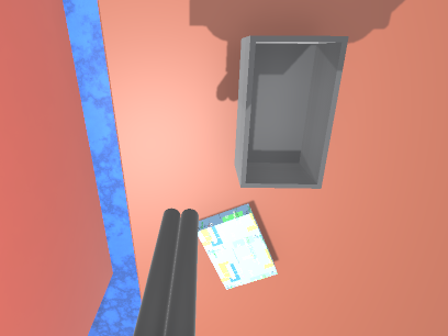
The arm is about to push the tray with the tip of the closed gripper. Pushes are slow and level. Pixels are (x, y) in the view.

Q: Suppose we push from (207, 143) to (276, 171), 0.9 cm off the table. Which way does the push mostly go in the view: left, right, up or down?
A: right

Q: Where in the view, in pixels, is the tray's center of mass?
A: (279, 111)

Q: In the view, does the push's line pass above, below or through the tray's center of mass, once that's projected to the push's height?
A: Below it

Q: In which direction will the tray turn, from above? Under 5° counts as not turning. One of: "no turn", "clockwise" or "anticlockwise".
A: anticlockwise
